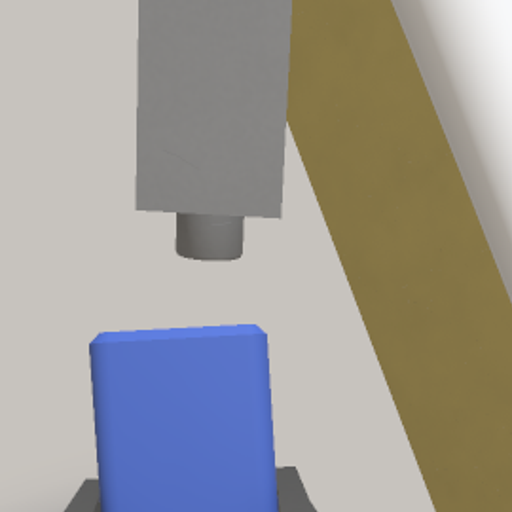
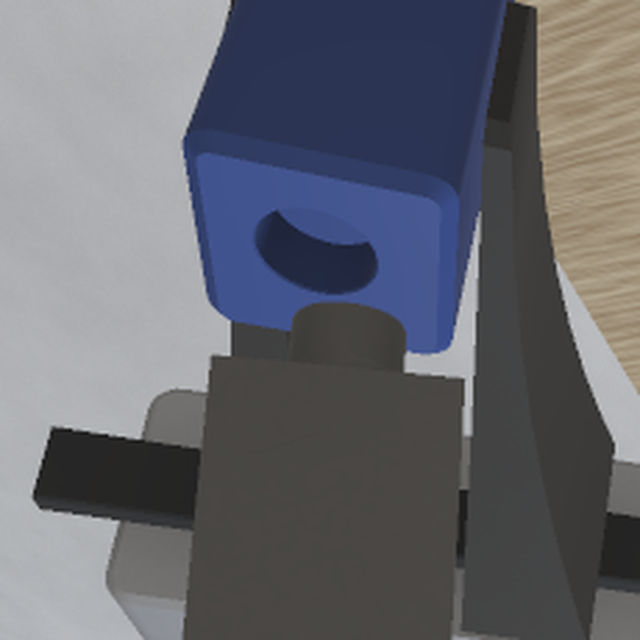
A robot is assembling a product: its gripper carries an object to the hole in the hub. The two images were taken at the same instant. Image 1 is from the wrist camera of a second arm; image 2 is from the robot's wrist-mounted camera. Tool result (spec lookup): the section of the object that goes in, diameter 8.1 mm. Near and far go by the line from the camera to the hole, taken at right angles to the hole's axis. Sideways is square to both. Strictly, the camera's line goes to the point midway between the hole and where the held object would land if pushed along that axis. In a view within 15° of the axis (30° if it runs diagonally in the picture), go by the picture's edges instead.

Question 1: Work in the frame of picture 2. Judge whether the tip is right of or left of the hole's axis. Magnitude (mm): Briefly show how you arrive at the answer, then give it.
Tip at (350, 324), hole at (315, 252)
Gap along the axis ≈ 9.4 mm
Pushed straight in, it lands at (373, 235)
Its miss has a component of 51.1 px right
Scale that way ≈ 13.75 px/mm
Offset = 51.1 / 13.75 = 3.7 mm
Final answer: 3.7 mm right
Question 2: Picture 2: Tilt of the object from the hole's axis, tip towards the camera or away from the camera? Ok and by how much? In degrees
15° towards
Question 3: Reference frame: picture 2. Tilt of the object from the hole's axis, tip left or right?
Left
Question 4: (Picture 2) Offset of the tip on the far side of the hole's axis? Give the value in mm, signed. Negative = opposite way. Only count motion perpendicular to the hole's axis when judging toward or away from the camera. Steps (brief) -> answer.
Picture 2: tip at (350, 324), hole at (315, 252)
Picture 1: tip at (209, 255), hole at (176, 333)
Let g be the gap along the axis, d the offset away from picture 2's camera, and s the offset to the right in picture 2
s ≈ 3.7 mm
In picture 2 it looks 4.3 mm out along the axis: 0.75 g + 0.66 d - 0.01 s = 4.3
In picture 1 it looks 9.2 mm out along the axis: 1.0 g + 0.05 d + 0.01 s = 9.2
Solving: g = 9.4 mm, d = -4.1 mm
Final answer: -4.1
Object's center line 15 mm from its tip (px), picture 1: (213, 127)
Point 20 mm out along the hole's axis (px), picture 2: (258, 452)
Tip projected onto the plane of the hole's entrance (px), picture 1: (214, 332)
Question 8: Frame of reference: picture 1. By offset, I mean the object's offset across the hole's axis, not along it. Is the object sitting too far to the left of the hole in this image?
No
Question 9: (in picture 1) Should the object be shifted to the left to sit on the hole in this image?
Yes
